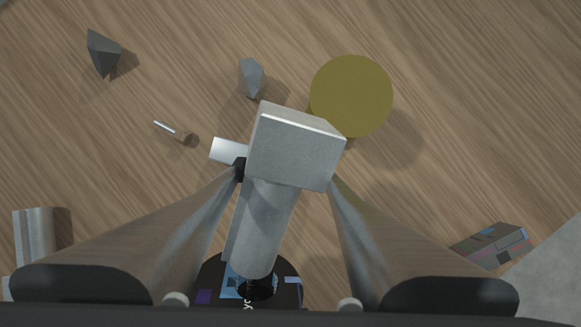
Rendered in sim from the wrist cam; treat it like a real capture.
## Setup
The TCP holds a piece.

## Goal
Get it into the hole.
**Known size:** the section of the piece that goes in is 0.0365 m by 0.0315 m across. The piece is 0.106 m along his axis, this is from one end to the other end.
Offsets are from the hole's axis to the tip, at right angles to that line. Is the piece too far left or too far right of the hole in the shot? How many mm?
Left, 5.4 mm
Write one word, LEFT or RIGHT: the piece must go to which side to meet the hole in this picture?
RIGHT
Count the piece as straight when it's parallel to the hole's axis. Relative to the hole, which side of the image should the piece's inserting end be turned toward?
Right
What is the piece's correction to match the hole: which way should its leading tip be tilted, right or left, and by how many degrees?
Right, 11 degrees
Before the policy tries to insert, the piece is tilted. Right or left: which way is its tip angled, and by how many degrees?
Left, 11 degrees
